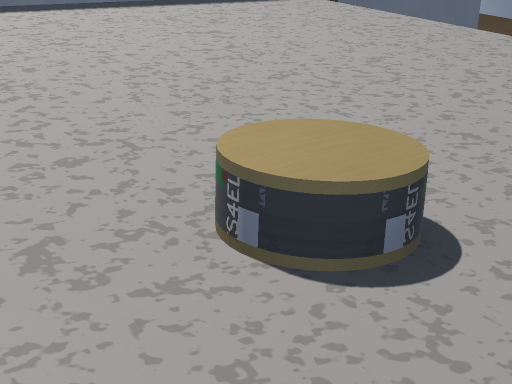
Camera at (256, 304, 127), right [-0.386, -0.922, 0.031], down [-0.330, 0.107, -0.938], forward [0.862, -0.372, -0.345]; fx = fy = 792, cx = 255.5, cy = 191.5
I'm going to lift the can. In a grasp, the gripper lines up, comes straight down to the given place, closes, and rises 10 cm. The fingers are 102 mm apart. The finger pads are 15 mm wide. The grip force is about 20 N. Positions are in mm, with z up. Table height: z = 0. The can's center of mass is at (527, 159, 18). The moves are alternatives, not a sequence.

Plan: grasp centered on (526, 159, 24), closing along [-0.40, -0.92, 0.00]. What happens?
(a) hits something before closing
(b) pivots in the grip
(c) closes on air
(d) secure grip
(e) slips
d

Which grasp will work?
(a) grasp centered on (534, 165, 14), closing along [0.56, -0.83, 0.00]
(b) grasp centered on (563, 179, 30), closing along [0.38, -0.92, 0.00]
(a)

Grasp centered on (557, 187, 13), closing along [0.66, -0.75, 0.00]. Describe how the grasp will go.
It slips out as the fingers close.

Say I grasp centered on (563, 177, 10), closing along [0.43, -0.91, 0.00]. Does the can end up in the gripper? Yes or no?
No

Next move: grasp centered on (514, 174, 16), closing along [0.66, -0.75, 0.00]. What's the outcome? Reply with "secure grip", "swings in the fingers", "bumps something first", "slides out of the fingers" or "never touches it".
bumps something first

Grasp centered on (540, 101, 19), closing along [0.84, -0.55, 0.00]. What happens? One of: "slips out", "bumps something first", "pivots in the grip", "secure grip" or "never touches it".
bumps something first
